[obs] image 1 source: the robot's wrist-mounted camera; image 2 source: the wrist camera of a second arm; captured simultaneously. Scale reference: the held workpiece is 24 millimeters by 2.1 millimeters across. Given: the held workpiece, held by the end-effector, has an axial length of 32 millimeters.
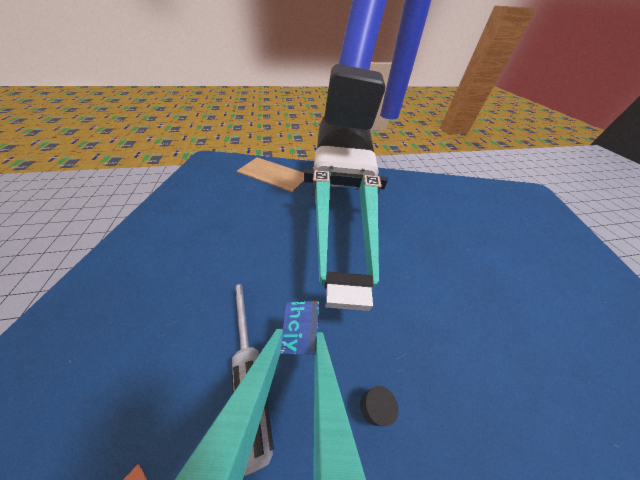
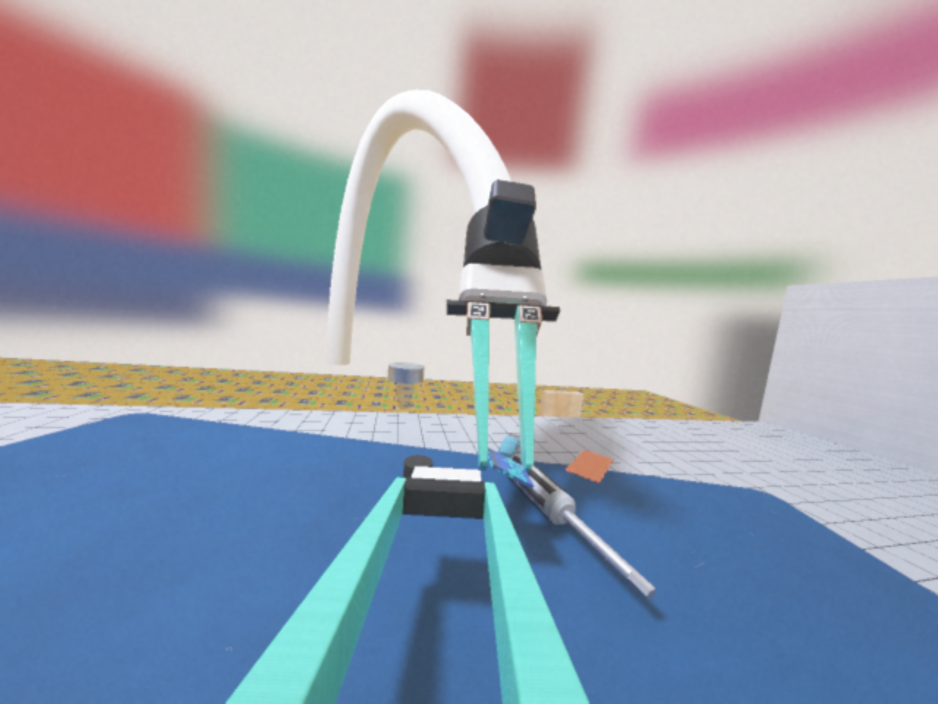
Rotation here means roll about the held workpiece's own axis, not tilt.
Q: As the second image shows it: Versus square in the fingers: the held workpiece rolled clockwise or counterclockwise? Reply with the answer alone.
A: clockwise
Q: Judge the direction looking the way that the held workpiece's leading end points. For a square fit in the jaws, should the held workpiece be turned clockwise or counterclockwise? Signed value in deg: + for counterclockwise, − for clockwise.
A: -24.5
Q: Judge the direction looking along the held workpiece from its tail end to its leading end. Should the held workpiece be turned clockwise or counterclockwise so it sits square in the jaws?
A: clockwise
